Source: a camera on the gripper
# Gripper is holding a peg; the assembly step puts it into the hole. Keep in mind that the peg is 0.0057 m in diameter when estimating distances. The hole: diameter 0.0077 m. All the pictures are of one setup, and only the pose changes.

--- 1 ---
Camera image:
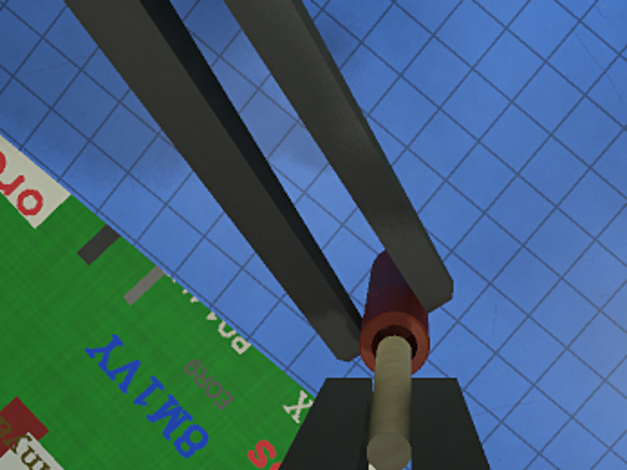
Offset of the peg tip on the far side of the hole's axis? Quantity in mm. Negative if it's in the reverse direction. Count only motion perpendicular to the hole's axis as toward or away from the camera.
0

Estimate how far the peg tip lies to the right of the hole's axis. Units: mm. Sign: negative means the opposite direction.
0
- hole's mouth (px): (394, 346)

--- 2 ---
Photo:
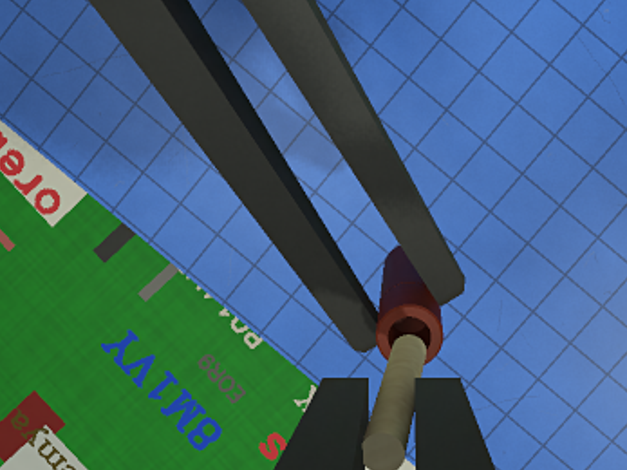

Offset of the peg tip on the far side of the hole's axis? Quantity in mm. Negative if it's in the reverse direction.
-1

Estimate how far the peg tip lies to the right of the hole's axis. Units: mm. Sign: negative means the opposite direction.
0
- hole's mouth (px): (409, 337)

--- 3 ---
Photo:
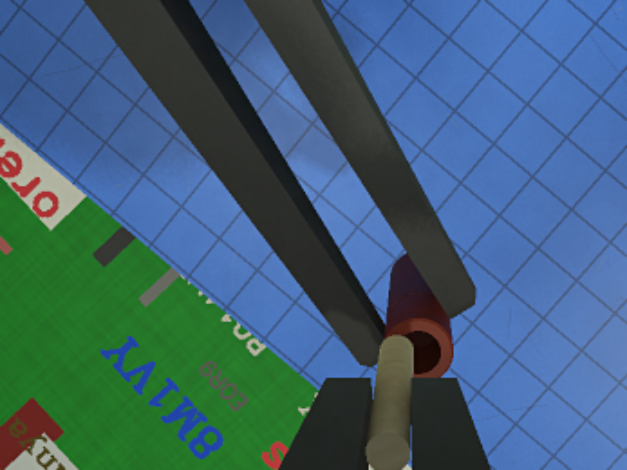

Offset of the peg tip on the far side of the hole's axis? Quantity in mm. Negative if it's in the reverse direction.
-1

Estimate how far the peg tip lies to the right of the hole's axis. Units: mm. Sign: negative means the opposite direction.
-4
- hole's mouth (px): (418, 352)

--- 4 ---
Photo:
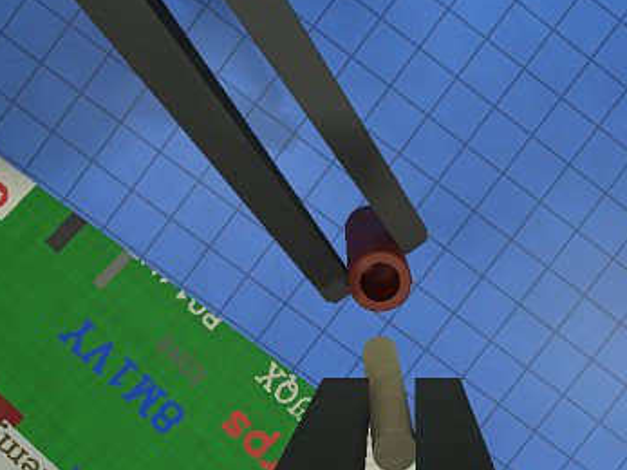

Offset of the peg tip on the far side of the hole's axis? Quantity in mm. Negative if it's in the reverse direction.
+5

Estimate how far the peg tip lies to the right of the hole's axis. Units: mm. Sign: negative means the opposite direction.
-2
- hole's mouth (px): (380, 282)

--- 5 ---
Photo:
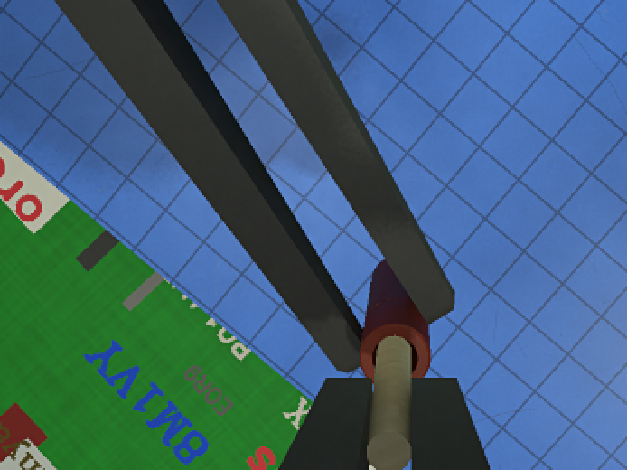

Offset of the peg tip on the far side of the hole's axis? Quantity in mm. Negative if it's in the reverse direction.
-2

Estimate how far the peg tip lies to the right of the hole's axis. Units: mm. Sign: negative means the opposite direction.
0
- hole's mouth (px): (395, 358)

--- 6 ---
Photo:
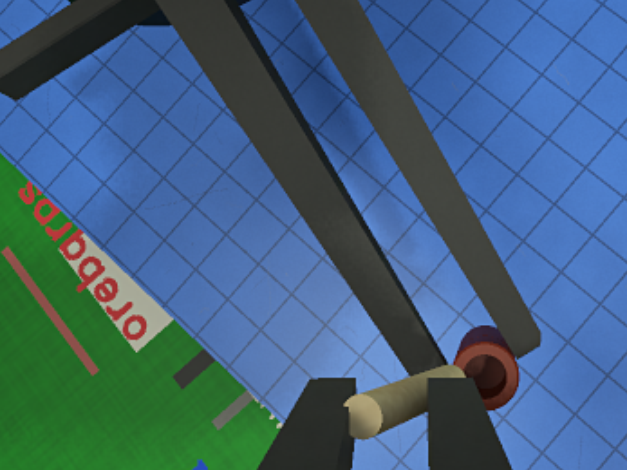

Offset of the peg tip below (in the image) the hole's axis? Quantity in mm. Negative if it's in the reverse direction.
0

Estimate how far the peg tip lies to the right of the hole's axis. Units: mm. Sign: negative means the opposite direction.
-6
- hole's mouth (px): (484, 376)
